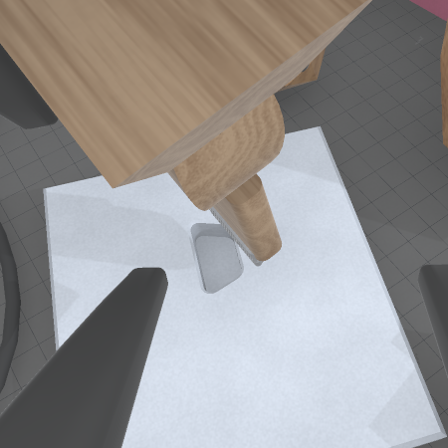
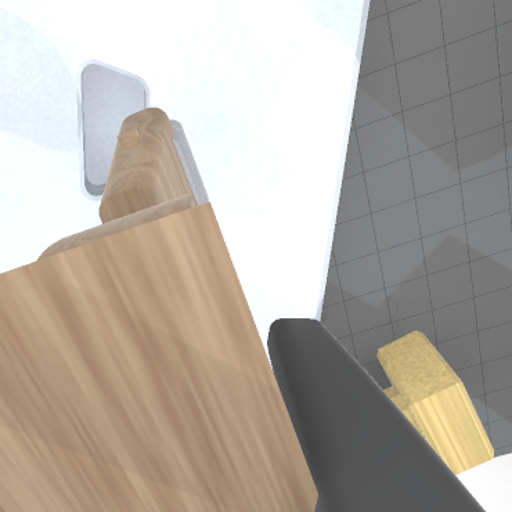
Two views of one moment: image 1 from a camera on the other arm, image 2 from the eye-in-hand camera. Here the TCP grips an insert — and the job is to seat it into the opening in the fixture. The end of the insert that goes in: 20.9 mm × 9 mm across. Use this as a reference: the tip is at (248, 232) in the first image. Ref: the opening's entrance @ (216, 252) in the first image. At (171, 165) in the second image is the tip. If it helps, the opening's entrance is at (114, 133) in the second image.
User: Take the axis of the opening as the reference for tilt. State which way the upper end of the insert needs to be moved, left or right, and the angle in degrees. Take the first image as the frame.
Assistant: Right, 7 degrees
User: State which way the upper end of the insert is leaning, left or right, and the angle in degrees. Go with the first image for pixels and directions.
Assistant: Left, 7 degrees
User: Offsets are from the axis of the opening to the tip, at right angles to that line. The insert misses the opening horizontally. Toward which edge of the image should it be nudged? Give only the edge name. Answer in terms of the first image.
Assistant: left
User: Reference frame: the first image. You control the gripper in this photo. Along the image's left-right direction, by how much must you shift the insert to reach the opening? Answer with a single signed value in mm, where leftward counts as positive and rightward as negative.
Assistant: +9.8 mm
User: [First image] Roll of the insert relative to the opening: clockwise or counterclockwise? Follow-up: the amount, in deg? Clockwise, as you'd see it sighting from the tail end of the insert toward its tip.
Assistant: 22° counterclockwise
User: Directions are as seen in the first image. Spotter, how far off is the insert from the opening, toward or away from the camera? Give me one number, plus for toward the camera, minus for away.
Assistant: +2.9 mm
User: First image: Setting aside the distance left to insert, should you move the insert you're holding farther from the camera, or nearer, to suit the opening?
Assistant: Farther
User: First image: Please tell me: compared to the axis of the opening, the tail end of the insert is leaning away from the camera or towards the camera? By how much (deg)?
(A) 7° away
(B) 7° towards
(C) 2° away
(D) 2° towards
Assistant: B
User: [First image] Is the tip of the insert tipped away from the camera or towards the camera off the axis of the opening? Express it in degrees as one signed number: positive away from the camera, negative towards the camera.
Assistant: 7
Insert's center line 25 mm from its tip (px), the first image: (227, 184)
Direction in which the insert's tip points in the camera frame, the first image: [0.09, 0.25, 0.96]
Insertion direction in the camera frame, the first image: [0.01, 0.40, 0.92]
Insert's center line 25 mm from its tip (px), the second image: (160, 232)
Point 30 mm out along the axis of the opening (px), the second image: (112, 179)
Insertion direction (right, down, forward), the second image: [0.01, -0.51, 0.86]
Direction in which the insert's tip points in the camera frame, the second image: [0.12, -0.61, 0.78]
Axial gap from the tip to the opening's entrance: 11.1 mm
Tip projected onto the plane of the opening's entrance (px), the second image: (167, 150)
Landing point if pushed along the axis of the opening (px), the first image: (251, 252)
